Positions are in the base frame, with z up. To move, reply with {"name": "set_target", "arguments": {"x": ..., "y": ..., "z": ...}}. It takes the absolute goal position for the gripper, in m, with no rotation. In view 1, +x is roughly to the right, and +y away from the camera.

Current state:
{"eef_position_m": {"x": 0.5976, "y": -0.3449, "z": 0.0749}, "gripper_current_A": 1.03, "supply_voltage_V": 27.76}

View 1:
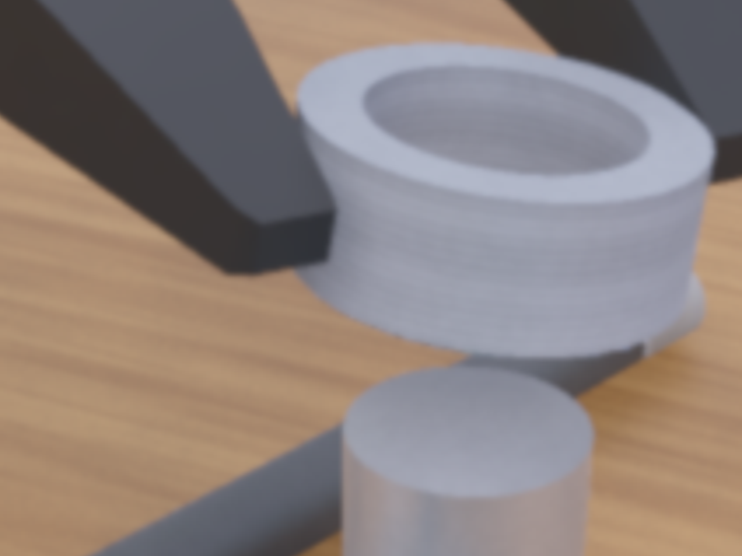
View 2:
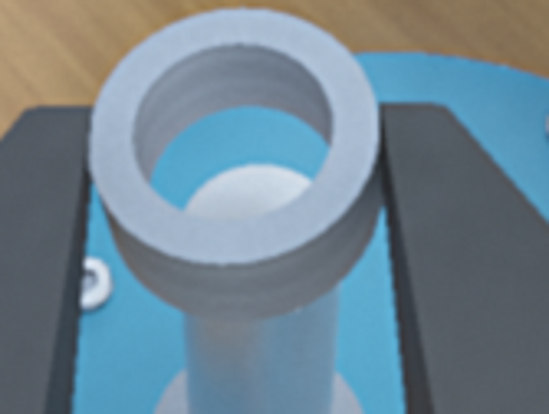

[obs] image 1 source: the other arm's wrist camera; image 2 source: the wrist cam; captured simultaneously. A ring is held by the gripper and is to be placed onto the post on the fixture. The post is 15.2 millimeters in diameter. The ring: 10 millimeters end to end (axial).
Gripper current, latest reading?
1.03 A

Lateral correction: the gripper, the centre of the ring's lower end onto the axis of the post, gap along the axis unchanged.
{"name": "set_target", "arguments": {"x": 0.5969, "y": -0.3468, "z": 0.0749}}

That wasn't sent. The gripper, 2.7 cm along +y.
{"name": "set_target", "arguments": {"x": 0.5976, "y": -0.3179, "z": 0.0749}}
